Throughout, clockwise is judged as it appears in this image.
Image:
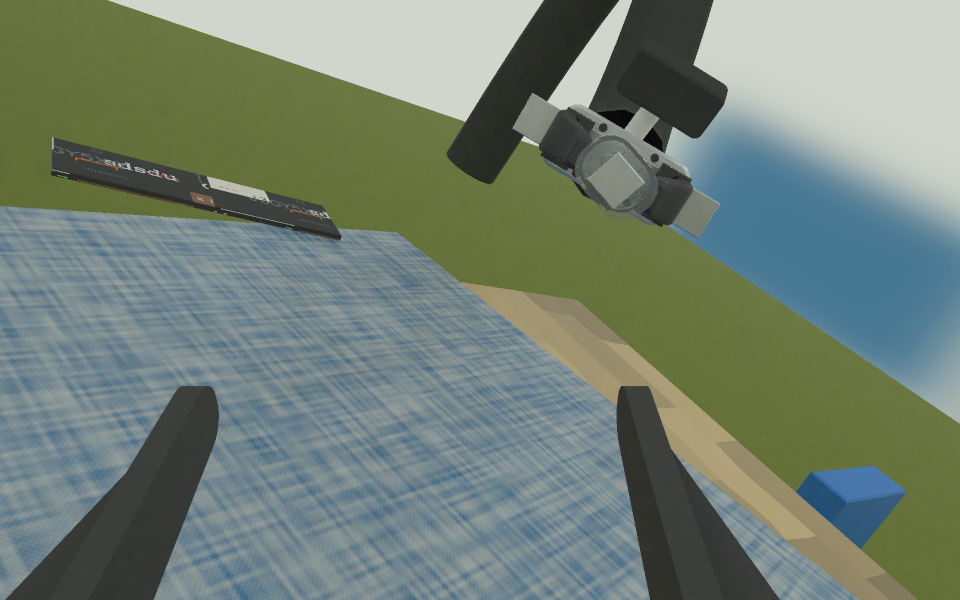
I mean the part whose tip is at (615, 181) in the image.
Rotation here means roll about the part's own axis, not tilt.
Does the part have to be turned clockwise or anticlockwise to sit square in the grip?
Anticlockwise
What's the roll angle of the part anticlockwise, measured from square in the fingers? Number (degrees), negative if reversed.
-18
